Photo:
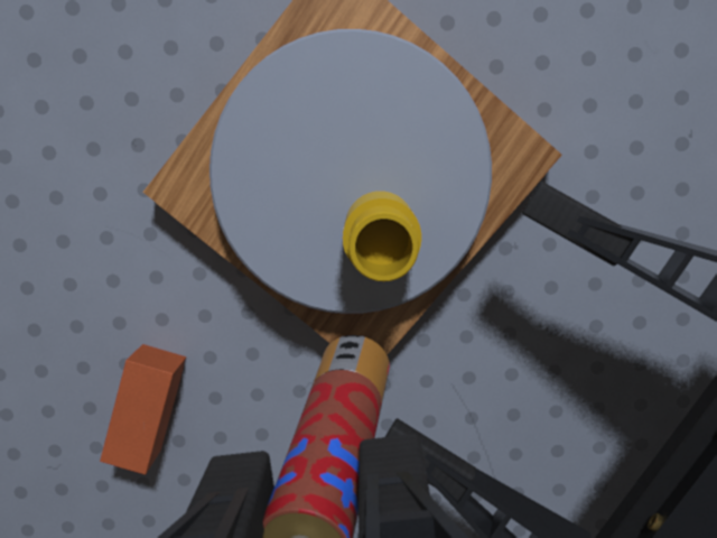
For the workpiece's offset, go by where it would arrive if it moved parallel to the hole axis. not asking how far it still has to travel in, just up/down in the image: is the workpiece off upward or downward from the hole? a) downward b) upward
a
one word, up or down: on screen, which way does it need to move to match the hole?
up
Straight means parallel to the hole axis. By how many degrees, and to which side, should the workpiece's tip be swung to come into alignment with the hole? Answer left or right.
9 degrees, left
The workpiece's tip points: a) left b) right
b
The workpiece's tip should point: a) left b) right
a
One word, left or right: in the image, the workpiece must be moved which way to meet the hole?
right
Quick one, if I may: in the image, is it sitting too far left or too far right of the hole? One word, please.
left
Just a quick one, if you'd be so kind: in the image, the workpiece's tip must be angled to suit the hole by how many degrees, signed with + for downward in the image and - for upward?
+16°
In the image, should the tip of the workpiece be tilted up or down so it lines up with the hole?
down
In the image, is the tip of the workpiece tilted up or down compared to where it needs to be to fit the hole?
up
